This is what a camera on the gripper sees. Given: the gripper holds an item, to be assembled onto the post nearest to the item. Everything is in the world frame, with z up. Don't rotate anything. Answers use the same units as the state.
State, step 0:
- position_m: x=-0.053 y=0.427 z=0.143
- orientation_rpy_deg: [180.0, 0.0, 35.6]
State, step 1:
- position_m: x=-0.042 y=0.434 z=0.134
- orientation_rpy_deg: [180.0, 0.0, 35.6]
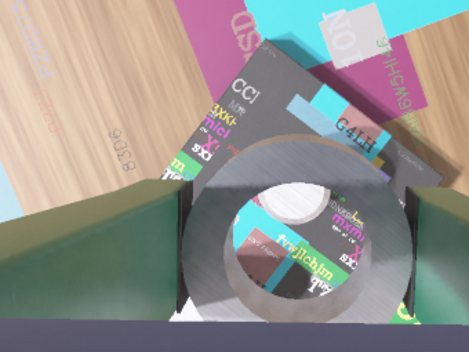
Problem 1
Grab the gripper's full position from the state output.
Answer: x=-0.042 y=0.434 z=0.134

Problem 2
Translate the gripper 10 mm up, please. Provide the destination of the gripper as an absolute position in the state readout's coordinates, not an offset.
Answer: x=-0.042 y=0.434 z=0.144

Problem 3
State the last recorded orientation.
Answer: [180.0, 0.0, 35.6]

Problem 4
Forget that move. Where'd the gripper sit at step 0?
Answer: x=-0.053 y=0.427 z=0.143
